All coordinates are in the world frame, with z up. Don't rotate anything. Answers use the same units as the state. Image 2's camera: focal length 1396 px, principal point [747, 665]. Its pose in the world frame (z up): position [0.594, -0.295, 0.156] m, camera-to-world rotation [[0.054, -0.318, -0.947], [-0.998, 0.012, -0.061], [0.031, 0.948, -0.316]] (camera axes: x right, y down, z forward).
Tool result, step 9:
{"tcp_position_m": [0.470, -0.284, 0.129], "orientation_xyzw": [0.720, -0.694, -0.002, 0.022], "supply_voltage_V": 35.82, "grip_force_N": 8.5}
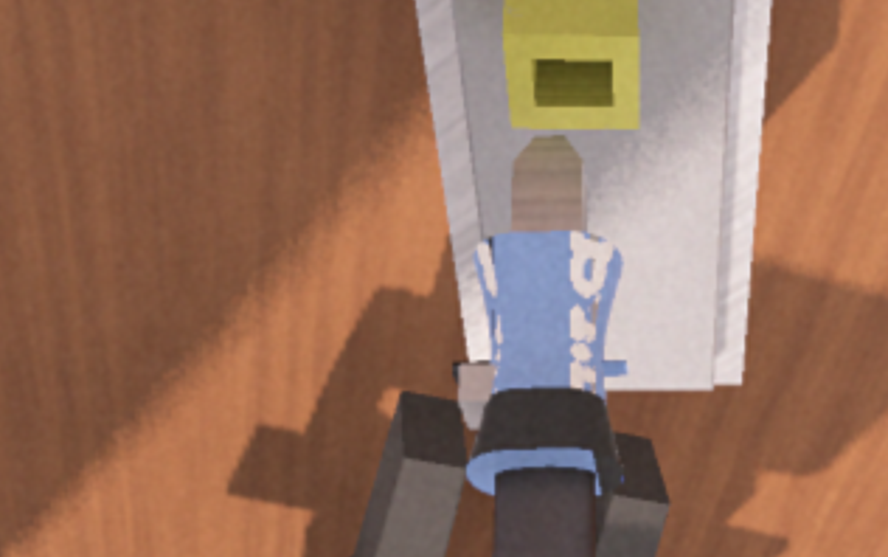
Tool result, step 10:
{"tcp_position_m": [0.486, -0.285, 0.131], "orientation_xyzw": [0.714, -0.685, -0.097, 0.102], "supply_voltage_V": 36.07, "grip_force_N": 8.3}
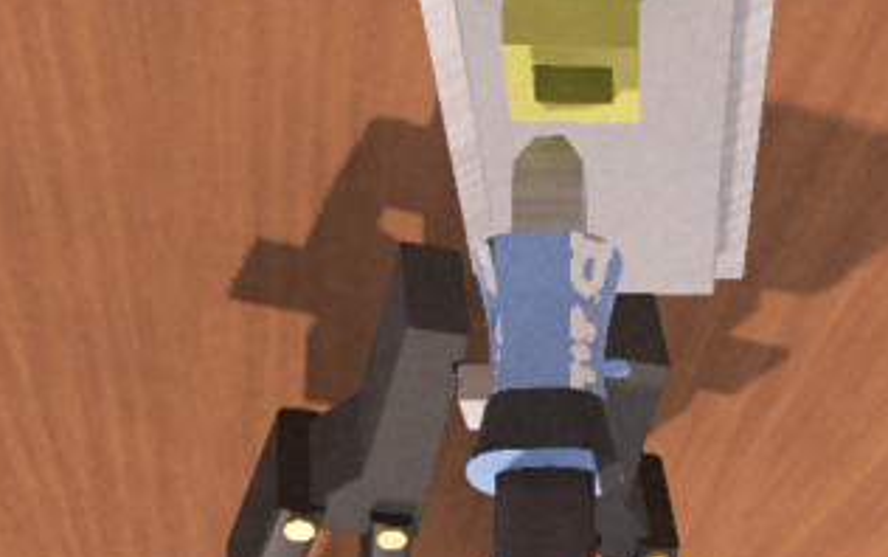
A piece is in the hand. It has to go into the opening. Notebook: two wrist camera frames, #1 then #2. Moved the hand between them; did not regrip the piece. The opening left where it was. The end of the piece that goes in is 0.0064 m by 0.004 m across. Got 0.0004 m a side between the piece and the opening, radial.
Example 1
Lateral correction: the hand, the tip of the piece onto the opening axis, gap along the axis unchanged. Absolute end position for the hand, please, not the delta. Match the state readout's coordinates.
[0.490, -0.287, 0.131]

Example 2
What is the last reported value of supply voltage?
36.07 V

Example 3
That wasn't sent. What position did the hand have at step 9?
[0.470, -0.284, 0.129]
